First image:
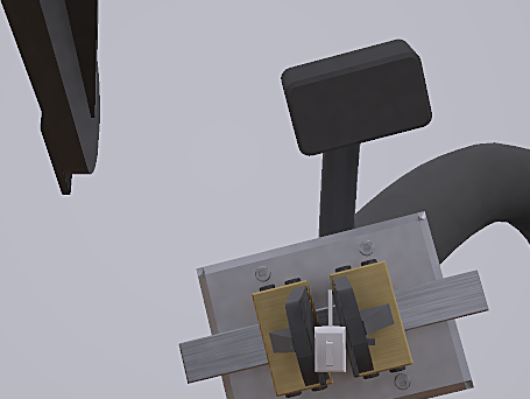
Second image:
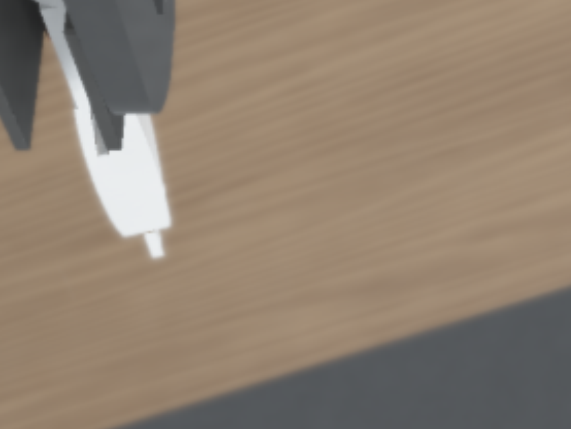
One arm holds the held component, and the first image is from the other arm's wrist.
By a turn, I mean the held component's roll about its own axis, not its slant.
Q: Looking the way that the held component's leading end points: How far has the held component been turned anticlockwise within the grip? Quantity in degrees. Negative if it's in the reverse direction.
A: 14
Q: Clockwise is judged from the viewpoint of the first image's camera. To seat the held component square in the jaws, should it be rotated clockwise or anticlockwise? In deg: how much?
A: 14 degrees anticlockwise
